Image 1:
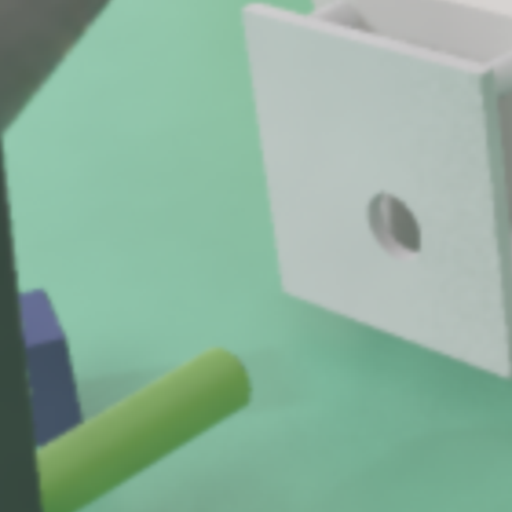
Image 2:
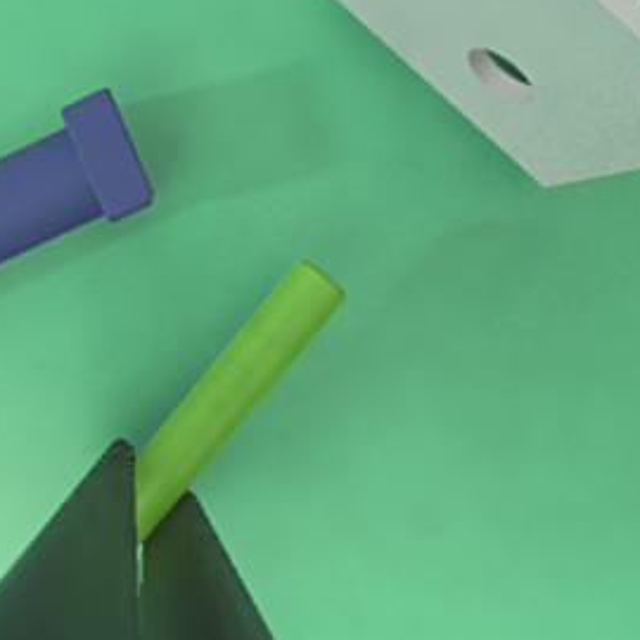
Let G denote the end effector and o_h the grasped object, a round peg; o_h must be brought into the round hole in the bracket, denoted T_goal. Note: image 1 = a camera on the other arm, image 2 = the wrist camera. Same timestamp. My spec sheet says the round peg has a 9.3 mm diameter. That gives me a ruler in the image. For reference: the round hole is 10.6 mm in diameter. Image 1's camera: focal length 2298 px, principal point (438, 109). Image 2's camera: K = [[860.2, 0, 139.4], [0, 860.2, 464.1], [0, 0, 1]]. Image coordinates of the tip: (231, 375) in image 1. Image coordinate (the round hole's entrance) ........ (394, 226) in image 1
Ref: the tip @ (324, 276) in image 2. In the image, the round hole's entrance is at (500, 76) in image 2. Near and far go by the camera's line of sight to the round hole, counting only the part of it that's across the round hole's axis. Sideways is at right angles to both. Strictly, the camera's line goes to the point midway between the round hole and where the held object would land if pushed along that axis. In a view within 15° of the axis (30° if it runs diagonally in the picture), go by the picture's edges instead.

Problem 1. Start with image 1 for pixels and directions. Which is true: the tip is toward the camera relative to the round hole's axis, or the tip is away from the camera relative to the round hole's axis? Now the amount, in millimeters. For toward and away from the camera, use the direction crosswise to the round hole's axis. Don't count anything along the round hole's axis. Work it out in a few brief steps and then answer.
Image 1: tip at (231, 375), round hole at (394, 226)
Image 2: tip at (324, 276), round hole at (500, 76)
Let g be the gap along the axis, d the offset away from image 1's camera, and s the offset downward in image 1
s ≈ 6.2 mm
In image 1 it looks 29.1 mm out along the axis: 0.79 g + 0.61 d - 0.01 s = 29.1
In image 2 it looks -1.2 mm across the axis (right is positive): -0.9 d + 0.44 s = -1.2
Solving: g = 33.5 mm, d = 4.4 mm
Final answer: Away, 4.4 mm
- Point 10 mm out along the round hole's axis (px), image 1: (345, 255)
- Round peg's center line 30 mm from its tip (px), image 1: (58, 480)
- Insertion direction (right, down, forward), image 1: [0.67, -0.37, 0.64]
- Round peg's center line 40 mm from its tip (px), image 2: (155, 480)
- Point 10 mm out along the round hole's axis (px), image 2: (449, 138)
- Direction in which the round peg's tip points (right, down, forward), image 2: [0.62, -0.76, -0.18]
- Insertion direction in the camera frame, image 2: [0.62, -0.76, -0.17]
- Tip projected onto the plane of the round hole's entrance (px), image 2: (479, 88)
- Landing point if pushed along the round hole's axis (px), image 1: (400, 273)
